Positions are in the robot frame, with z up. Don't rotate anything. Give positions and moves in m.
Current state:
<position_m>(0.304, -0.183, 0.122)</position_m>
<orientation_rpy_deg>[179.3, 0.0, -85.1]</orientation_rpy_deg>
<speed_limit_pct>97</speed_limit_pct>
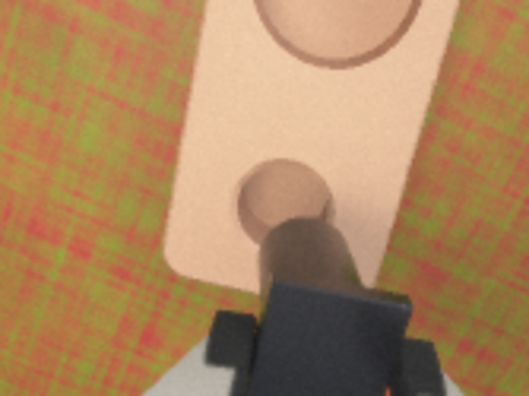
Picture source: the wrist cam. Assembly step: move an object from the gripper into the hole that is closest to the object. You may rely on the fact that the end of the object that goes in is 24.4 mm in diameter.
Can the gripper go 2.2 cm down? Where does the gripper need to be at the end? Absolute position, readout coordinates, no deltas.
(0.304, -0.183, 0.100)

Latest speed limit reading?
97%
